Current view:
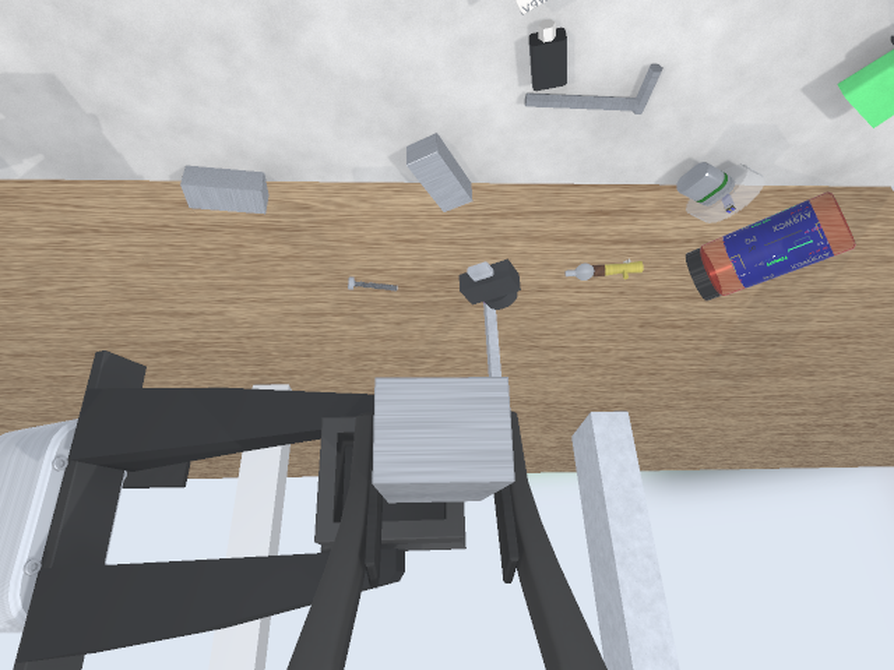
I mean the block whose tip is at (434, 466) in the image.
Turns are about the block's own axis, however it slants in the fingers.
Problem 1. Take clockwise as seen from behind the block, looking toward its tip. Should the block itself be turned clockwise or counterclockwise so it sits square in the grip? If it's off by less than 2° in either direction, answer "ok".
ok
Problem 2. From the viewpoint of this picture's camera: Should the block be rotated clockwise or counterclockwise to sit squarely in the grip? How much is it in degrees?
0°
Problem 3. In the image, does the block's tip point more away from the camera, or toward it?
away
